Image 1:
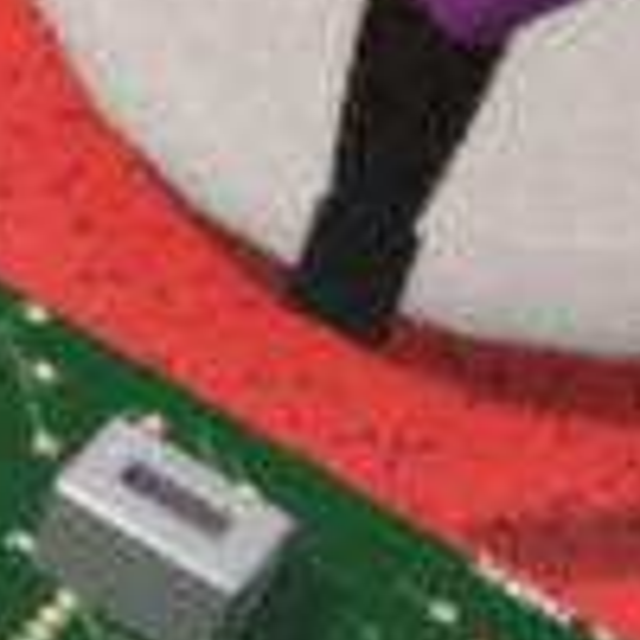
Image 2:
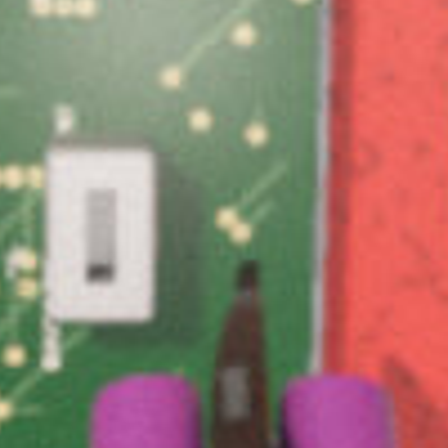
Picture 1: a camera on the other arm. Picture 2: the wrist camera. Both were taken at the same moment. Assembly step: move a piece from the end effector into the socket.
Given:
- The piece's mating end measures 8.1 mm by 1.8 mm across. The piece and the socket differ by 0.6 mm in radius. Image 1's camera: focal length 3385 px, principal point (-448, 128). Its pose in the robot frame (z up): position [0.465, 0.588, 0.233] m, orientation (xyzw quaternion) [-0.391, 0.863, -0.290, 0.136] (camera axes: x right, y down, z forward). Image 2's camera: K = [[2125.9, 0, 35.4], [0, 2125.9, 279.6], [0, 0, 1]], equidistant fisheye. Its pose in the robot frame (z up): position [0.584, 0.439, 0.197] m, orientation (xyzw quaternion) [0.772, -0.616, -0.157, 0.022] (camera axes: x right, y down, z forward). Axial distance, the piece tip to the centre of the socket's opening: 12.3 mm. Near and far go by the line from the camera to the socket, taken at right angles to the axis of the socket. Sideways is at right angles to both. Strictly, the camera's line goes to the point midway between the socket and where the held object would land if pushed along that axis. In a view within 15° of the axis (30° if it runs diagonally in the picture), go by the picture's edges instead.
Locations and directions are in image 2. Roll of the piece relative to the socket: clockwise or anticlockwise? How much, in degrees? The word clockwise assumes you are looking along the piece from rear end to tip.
anticlockwise, 5°

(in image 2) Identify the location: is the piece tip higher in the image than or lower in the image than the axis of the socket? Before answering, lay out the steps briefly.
Tip at (251, 305), socket at (100, 236)
Gap along the axis ≈ 12.3 mm
Pushed straight in, it lands at (238, 272)
Its miss has a component of 36.0 px toward the bottom of the picture
Scale that way ≈ 10.59 px/mm
Offset = 36.0 / 10.59 = 3.4 mm
Final answer: lower

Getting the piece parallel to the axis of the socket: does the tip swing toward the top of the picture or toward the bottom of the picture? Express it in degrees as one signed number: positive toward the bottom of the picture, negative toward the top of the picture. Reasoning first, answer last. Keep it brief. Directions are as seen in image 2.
Tip at (251, 305)
30 mm back along its center line: (246, 399)
If it were straight, that would be at (290, 405)
The difference has a component of 5.4 px toward the top of the picture
At about 13.09 px/mm, that's 5.4 / 13.09 = 0.4 mm
Its rear end leans asin(0.4 / 30) = 1° that way, so its tip points toward the bottom of the picture
Final answer: -1
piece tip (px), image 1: (335, 323)
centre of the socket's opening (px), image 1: (176, 499)
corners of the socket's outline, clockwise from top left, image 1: (133, 457), (237, 520), (219, 542), (115, 479)
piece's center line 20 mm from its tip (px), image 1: (395, 145)
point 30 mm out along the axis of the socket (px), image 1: (281, 221)
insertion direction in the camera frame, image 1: [-0.12, 0.73, 0.68]
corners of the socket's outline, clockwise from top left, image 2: (84, 187), (116, 187), (116, 285), (84, 285)
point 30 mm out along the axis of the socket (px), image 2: (111, 318)
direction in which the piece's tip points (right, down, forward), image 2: [0.11, -0.22, 0.97]
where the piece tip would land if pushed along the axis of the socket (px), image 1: (291, 430)

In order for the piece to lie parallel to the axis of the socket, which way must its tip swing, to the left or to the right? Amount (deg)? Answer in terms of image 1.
left, 2°

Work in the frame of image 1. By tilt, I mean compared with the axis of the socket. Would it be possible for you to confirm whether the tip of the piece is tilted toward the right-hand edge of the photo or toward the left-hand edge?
It is tilted toward the right-hand edge.
